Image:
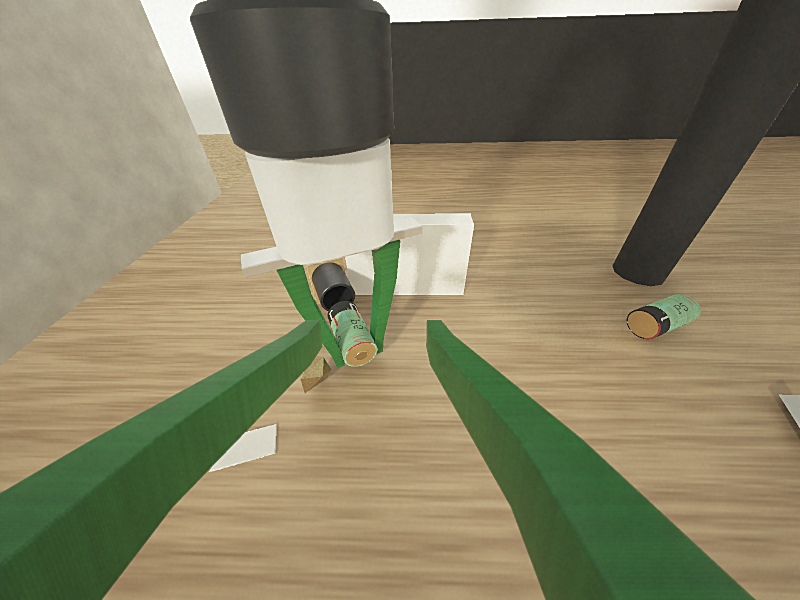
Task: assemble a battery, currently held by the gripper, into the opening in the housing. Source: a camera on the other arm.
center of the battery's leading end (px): (342, 312)
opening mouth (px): (338, 298)
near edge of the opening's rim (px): (333, 287)
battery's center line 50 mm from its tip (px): (361, 354)
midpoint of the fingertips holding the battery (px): (358, 354)
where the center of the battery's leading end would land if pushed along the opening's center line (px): (339, 305)
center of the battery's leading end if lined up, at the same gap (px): (341, 305)

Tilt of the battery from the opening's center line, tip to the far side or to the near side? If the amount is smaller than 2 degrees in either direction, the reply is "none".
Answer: none

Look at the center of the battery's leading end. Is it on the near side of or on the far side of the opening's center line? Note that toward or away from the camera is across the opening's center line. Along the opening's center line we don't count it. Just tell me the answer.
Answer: far side

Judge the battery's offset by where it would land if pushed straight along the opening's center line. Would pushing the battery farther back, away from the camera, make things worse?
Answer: Yes
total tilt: 0 degrees
